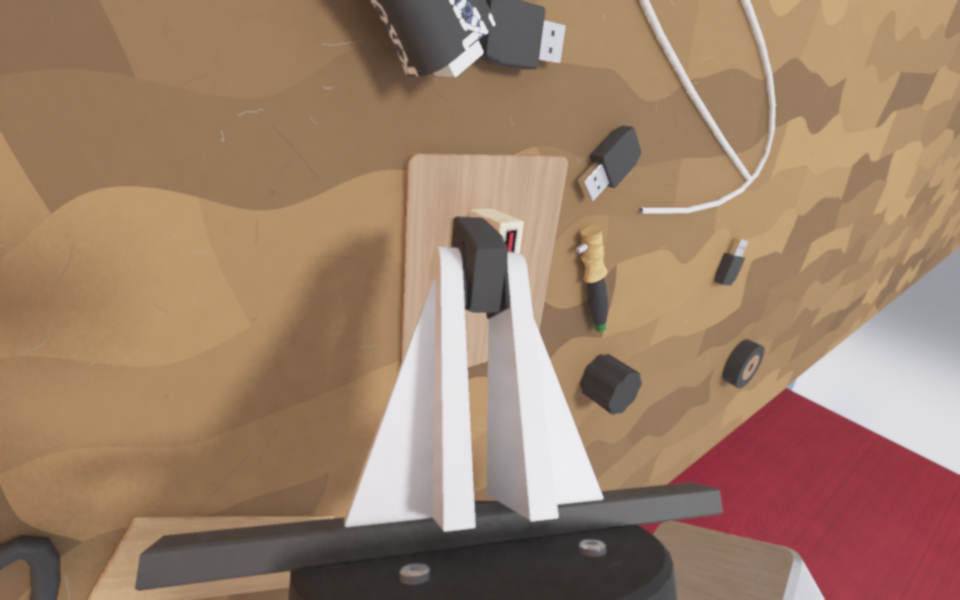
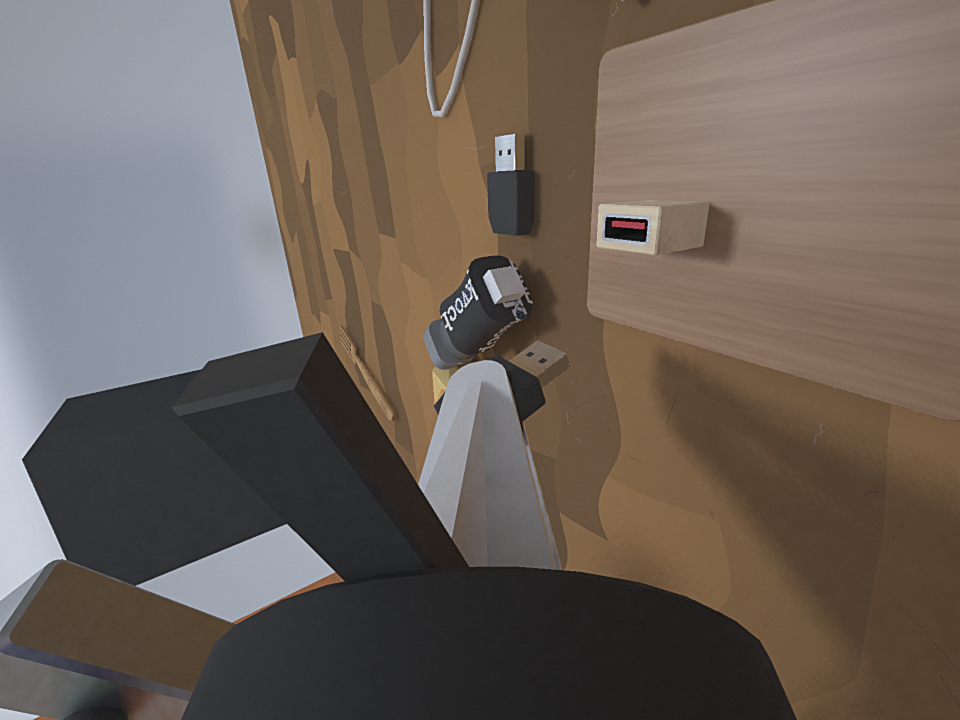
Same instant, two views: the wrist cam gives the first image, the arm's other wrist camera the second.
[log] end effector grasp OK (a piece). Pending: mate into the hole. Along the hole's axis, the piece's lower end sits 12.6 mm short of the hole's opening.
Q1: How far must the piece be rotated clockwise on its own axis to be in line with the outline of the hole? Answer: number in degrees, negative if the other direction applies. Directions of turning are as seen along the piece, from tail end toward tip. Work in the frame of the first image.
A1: -1
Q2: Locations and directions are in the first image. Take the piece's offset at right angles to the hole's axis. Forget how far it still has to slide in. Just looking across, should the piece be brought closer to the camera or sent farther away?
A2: farther away
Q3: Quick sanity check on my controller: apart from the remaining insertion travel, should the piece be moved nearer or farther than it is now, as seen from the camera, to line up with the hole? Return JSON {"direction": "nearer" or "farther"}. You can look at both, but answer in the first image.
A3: {"direction": "farther"}
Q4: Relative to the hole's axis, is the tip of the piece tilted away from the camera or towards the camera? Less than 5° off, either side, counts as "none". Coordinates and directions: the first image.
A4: away
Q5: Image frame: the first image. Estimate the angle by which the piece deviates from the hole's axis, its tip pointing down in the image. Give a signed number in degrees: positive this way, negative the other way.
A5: -8
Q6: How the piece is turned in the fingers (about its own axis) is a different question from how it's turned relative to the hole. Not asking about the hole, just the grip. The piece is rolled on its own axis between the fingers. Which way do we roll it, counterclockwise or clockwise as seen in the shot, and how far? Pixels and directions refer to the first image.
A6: Clockwise, 3°
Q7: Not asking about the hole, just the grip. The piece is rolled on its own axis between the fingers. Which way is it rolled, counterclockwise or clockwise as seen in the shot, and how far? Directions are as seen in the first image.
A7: Counterclockwise, 3°
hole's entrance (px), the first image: [509, 246]
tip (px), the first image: [456, 238]
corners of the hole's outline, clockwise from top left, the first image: [506, 230], [517, 229], [512, 262], [502, 264]
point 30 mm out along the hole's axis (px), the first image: [569, 276]
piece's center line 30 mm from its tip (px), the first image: [483, 275]
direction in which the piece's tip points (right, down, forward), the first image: [-0.26, -0.38, 0.88]
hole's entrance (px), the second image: [625, 229]
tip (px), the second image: [553, 352]
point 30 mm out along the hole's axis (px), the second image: [527, 242]
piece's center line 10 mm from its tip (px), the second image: [526, 373]
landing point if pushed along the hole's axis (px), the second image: [587, 342]
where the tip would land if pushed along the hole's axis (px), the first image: [434, 226]
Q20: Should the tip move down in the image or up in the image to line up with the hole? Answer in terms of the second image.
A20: up
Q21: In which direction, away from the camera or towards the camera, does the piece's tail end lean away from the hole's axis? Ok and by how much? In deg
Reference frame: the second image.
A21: away, 9°
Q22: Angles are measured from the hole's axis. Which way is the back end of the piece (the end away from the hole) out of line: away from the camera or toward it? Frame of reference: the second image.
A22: Away from the camera
